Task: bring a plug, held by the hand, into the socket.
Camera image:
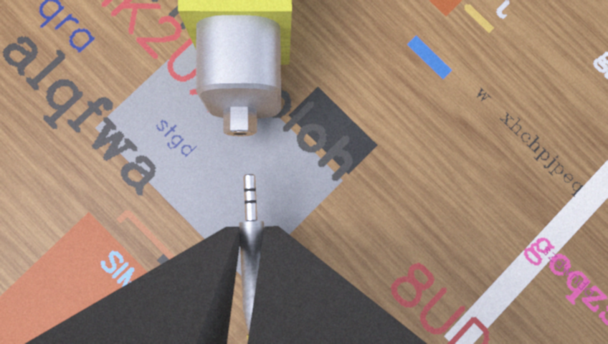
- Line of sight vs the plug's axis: 84°
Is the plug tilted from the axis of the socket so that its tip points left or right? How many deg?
Left, 2°
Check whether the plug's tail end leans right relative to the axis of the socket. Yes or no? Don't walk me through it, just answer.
Yes
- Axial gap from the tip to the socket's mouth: 13 mm
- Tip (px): (249, 174)
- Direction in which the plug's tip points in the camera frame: [-0.06, -0.99, 0.11]
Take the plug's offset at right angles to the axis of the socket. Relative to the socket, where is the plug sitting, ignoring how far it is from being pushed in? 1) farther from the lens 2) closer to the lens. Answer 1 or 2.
2
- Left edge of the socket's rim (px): (233, 133)
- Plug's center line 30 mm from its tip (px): (254, 277)
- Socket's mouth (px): (240, 133)
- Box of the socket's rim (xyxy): [233, 132, 246, 134]
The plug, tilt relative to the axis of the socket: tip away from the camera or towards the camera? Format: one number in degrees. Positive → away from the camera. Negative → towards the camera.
0
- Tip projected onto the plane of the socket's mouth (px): (249, 131)
